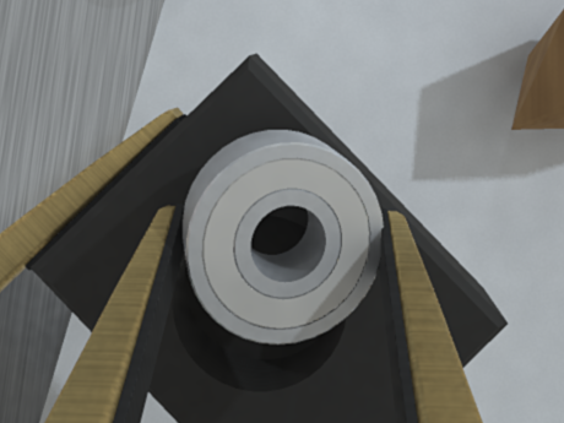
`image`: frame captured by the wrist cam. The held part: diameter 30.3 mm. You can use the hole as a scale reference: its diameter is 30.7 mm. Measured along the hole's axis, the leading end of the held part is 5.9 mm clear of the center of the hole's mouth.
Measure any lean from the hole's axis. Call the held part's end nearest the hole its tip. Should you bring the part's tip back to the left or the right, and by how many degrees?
The right, 13.7°
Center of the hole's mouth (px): (260, 303)
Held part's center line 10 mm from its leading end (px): (286, 240)
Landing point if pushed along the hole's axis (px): (276, 211)
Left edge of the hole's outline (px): (174, 286)
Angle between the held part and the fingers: 27.4°
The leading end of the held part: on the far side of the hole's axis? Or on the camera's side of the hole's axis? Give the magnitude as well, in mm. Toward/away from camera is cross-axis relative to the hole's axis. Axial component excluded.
Camera's side, 16.2 mm
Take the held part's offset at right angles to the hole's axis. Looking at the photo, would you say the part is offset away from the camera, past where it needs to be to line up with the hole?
No
